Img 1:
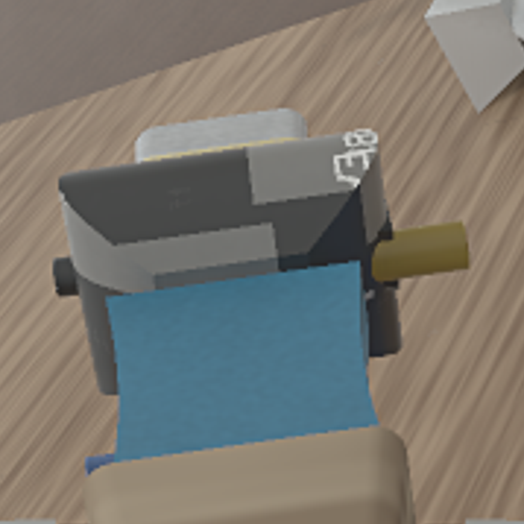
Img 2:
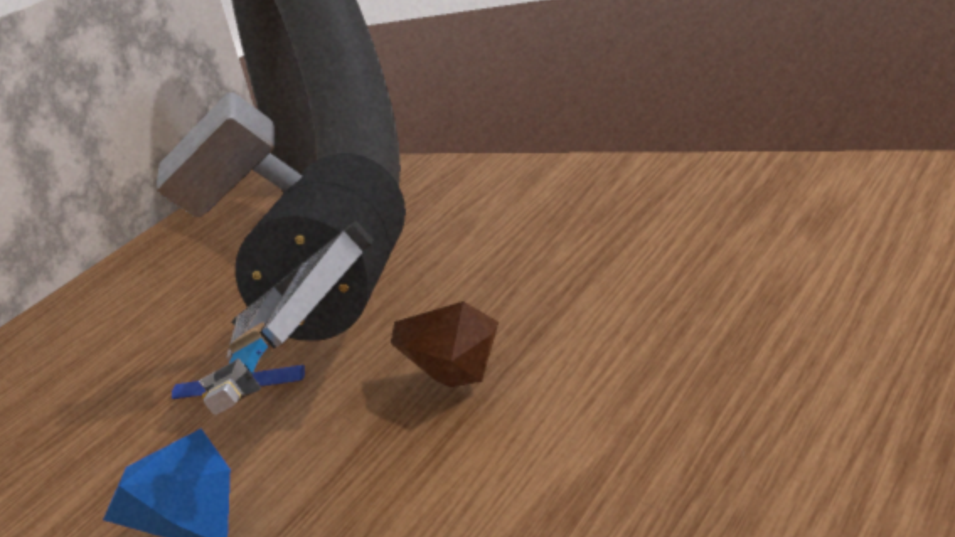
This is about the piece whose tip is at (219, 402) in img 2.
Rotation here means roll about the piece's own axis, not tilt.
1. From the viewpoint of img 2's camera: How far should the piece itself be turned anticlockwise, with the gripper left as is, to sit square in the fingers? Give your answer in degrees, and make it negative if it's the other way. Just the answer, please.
8
